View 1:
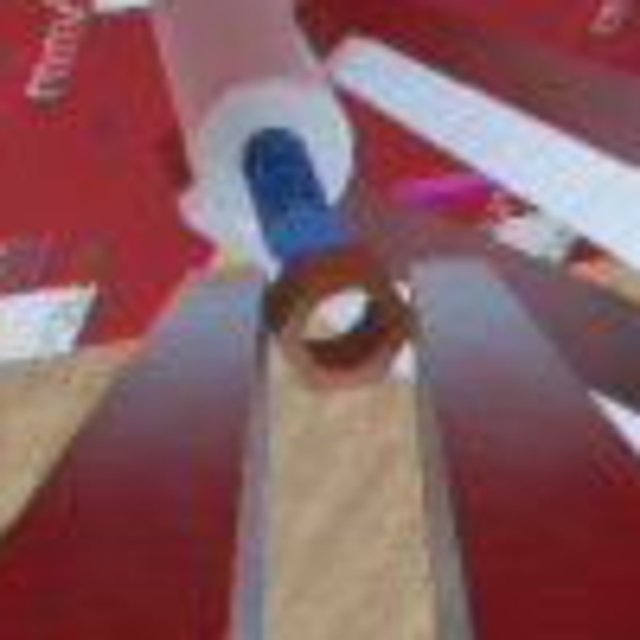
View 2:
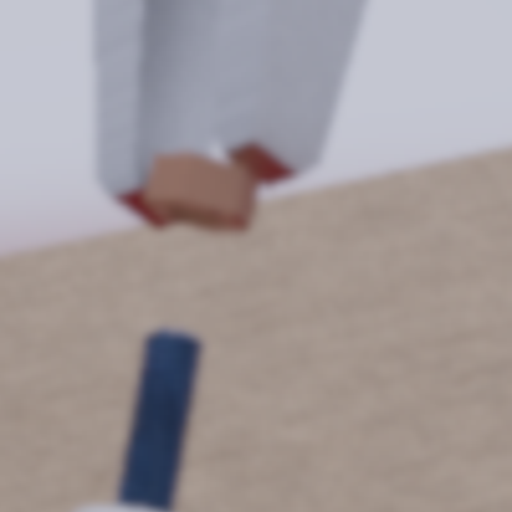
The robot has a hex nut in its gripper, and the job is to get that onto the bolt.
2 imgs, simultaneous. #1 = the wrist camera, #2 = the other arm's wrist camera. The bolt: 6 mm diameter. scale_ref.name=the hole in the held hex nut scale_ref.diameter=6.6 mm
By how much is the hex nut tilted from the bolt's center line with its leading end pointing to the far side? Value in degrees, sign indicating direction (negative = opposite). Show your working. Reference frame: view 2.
Leading end at (196, 218)
10 mm back along its center line: (219, 121)
If it were straight, that would be at (213, 127)
The difference has a component of 9.0 px to the near side
At about 4.59 px/mm, that's 9.0 / 4.59 = 2.0 mm
Its tail end leans asin(2.0 / 10) = 12° that way, so its leading end points to the far side
Final answer: +12
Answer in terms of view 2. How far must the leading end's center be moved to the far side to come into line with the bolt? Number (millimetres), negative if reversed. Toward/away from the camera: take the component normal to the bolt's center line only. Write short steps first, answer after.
View 2: leading end at (196, 218), bolt at (175, 339)
View 1: leading end at (325, 300), bolt at (302, 238)
Let g be the gap along the axis, d the offset away from view 2's camera, and s the offset to the right in view 2
s ≈ 0.0 mm
In view 2 it looks 12.0 mm out along the axis: 0.94 g - 0.35 d = 12.0
In view 1 it looks 4.9 mm out along the axis: 0.38 g - 0.8 d - 0.46 s = 4.9
Solving: g = 12.7 mm, d = -0.1 mm
Final answer: +0.1
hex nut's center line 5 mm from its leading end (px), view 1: (346, 331)
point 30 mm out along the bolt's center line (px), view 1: (359, 396)
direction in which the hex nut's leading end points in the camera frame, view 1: [-0.33, -0.39, 0.86]
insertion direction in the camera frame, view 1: [-0.16, -0.32, 0.93]
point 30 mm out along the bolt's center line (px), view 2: (224, 63)
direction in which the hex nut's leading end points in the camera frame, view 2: [-0.23, 0.97, -0.07]
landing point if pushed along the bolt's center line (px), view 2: (174, 339)
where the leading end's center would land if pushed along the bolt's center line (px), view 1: (302, 238)
